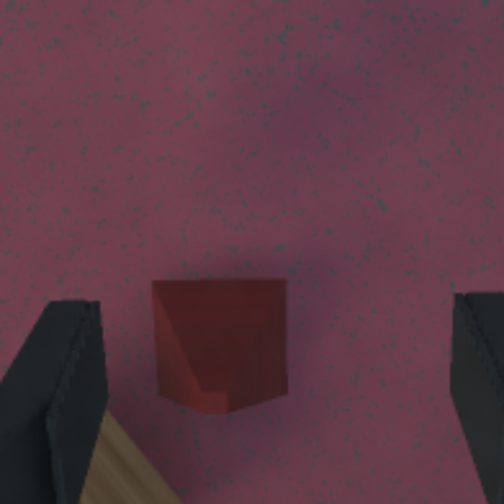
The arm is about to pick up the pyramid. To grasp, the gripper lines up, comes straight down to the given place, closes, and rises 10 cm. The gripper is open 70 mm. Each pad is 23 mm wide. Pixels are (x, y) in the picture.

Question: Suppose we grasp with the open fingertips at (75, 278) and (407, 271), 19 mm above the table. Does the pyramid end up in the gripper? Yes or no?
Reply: No
